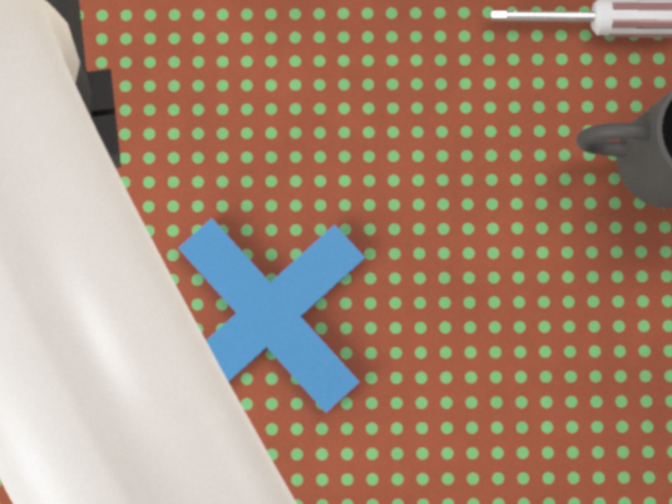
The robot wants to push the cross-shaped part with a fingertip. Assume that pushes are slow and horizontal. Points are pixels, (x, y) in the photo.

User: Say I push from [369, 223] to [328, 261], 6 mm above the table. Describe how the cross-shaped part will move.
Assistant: It slides along with almost no turn.
